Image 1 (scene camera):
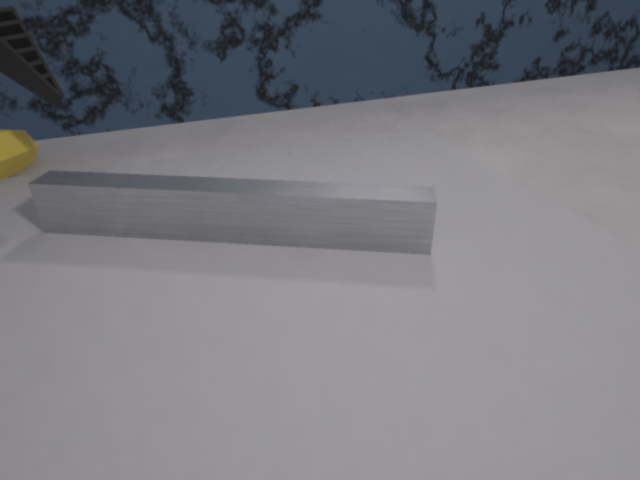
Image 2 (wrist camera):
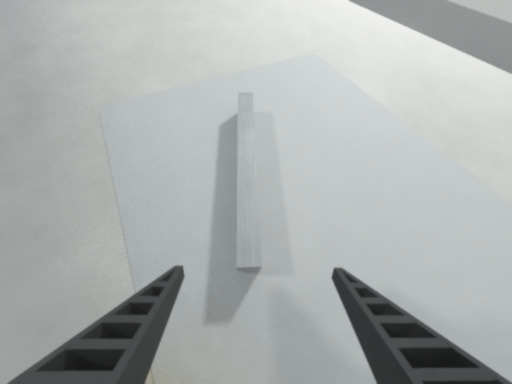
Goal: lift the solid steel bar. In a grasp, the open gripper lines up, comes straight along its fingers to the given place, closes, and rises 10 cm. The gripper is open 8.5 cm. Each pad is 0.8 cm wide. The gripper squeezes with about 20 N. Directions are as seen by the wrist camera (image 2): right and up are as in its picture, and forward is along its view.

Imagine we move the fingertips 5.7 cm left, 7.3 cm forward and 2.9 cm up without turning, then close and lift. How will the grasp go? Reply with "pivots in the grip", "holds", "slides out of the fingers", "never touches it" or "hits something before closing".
hits something before closing

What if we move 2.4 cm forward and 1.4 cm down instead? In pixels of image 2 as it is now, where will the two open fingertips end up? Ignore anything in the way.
[197, 275] and [318, 276]

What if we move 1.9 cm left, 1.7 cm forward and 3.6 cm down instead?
[165, 314] and [293, 314]

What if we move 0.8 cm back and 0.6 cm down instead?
[178, 289] and [338, 290]

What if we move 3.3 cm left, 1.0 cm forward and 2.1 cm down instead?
[136, 297] and [273, 298]

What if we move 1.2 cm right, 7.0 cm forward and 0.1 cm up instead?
[225, 237] and [313, 238]

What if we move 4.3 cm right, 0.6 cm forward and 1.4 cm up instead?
[260, 242] and [399, 245]
